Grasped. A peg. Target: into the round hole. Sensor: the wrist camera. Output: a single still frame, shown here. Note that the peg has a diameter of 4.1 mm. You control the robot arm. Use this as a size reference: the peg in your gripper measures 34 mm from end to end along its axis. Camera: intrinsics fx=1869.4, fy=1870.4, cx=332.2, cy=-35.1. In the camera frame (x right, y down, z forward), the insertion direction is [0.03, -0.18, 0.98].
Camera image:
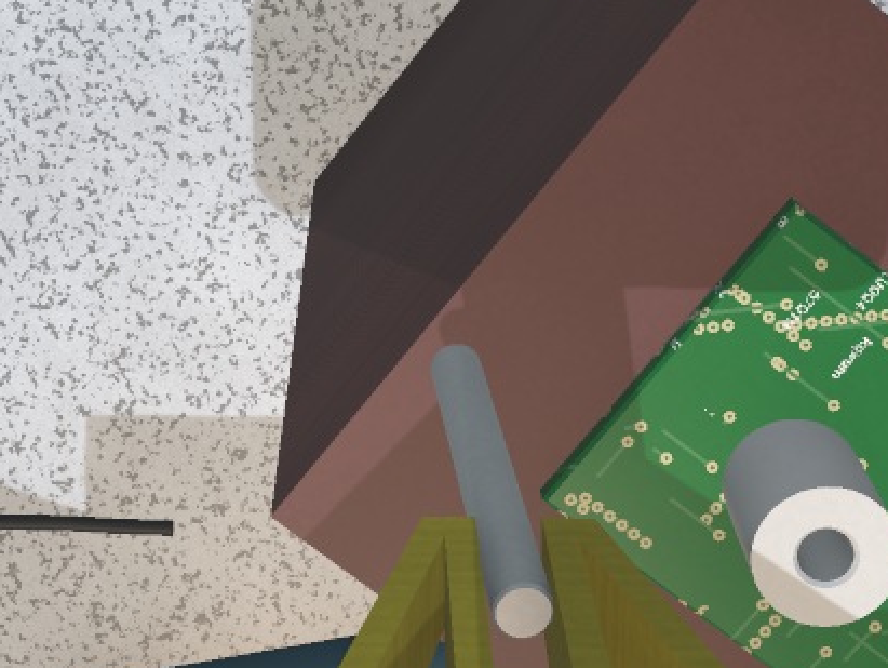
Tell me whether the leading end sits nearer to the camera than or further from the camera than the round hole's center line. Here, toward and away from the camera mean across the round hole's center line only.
nearer
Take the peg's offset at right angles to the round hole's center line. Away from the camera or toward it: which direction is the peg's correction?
Away from the camera.
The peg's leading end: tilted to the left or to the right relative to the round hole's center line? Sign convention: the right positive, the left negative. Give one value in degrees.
-4
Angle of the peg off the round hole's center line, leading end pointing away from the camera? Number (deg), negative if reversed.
-6
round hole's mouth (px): (826, 557)
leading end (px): (455, 365)
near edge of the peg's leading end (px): (448, 344)
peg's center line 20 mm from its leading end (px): (491, 495)
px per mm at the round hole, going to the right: 11.5
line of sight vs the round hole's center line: 30 degrees
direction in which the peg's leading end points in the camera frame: [-0.06, -0.26, 0.96]
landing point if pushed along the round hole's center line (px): (451, 324)
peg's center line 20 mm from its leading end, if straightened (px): (465, 475)
